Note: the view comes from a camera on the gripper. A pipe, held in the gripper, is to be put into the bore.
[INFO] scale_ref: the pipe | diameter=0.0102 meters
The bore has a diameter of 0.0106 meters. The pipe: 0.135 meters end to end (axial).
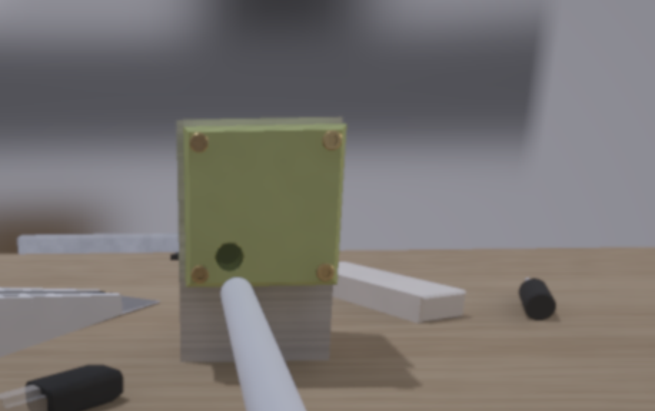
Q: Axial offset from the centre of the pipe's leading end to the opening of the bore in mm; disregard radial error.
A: Hard to tell when looking along the axis: probably 20 to 48 mm. A look from the side would help.
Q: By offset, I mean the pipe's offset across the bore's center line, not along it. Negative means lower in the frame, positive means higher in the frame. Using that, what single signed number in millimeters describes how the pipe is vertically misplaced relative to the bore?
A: -4.7 mm
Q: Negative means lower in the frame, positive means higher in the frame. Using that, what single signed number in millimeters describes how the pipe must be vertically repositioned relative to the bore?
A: +4.7 mm
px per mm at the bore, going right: 2.7
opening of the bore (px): (229, 257)
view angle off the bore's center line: 10 degrees
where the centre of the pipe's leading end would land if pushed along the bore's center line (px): (229, 269)
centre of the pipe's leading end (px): (236, 293)
